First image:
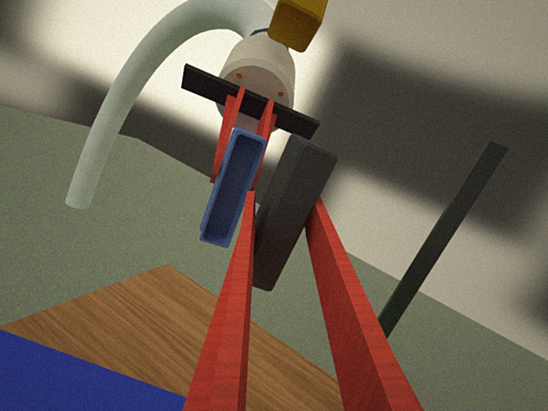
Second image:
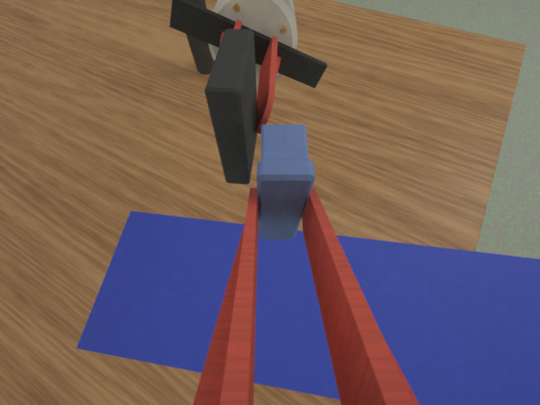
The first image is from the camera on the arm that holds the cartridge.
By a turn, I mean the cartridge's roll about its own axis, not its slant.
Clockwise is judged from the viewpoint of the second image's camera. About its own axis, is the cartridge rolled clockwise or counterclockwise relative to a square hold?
counterclockwise
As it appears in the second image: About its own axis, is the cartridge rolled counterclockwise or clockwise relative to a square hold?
counterclockwise
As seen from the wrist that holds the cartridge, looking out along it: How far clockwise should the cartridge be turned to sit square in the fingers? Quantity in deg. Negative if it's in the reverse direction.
-22
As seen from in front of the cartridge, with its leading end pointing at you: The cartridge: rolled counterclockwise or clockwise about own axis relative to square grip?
counterclockwise
